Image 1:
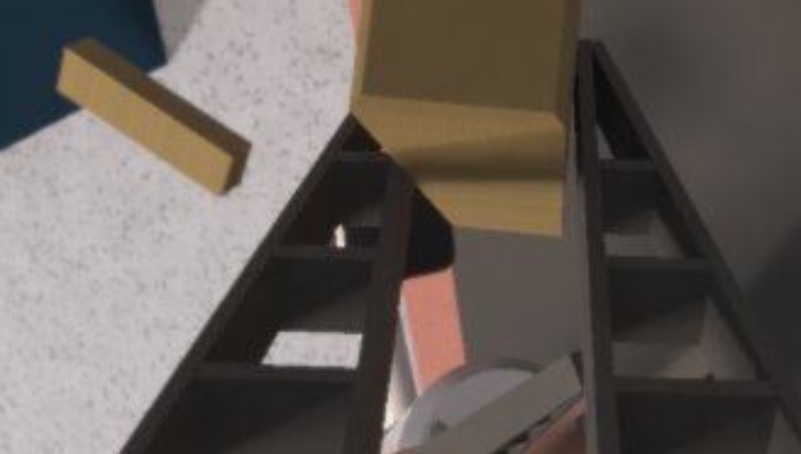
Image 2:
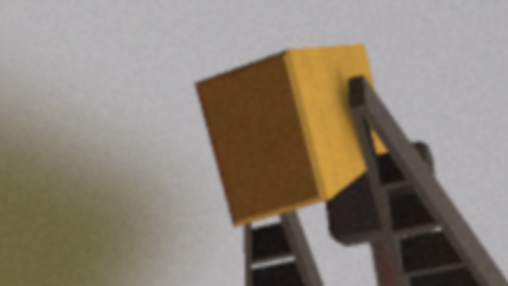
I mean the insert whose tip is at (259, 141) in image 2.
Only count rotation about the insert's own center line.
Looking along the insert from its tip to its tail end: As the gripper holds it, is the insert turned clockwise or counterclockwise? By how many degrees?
Counterclockwise, 4°
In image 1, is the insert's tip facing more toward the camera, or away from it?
Away
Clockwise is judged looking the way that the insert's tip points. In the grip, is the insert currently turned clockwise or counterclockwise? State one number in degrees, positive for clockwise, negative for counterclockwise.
4
